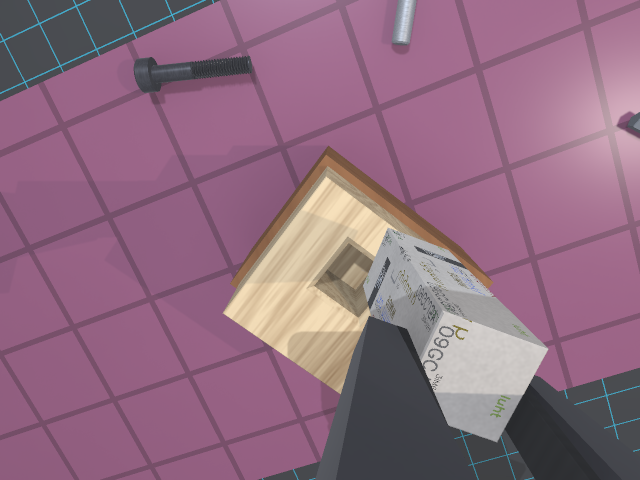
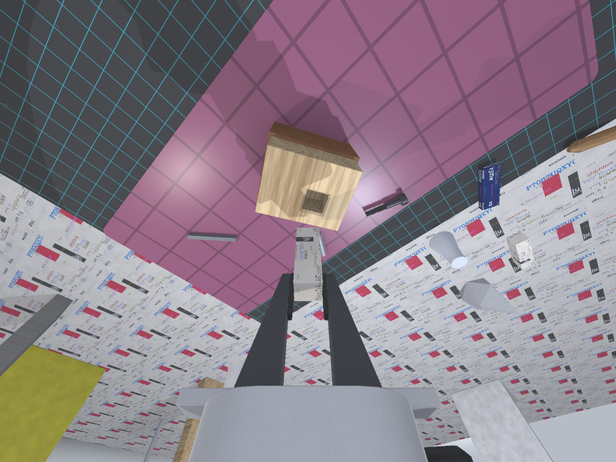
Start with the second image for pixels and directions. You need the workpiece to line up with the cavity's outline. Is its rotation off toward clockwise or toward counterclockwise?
It's off toward counterclockwise.

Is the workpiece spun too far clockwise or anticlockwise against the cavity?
anticlockwise

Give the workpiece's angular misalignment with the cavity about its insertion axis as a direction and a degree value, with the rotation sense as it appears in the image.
anticlockwise 16 deg

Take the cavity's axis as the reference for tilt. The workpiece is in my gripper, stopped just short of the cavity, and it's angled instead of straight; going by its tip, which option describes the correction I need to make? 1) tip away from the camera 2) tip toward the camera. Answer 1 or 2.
1

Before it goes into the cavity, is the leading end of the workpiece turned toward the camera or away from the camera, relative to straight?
toward

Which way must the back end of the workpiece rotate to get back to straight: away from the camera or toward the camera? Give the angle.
Toward the camera, 2°

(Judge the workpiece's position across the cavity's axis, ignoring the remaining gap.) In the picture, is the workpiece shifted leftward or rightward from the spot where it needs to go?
It's shifted leftward.

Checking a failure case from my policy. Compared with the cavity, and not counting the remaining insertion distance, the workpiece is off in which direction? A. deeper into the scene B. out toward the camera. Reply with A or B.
A

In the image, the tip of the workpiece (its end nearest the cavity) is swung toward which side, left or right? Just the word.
right
